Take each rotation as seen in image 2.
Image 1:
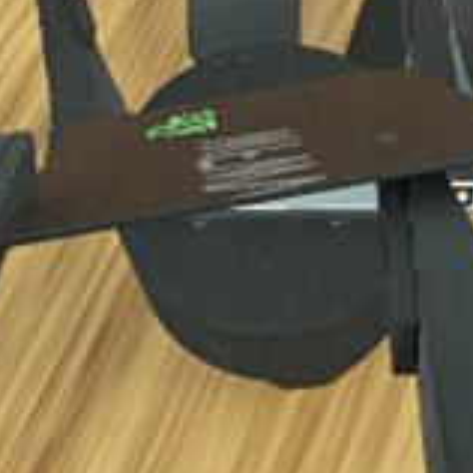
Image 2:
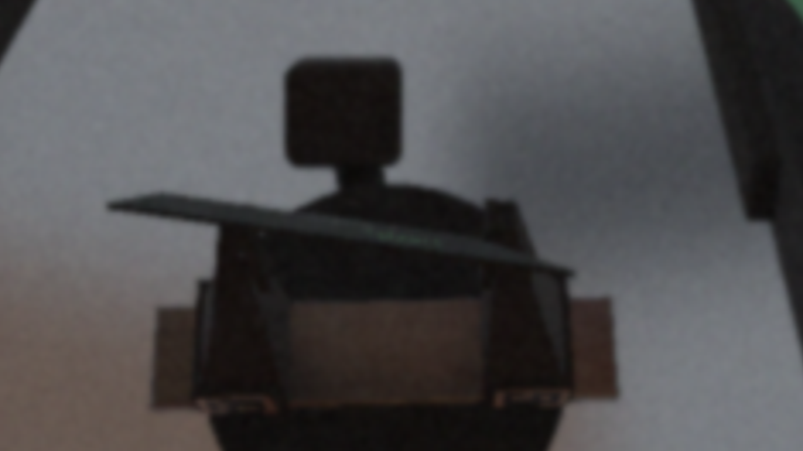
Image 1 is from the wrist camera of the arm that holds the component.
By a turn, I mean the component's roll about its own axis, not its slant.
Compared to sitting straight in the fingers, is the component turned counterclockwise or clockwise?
clockwise
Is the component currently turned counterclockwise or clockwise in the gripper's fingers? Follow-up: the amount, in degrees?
10° clockwise
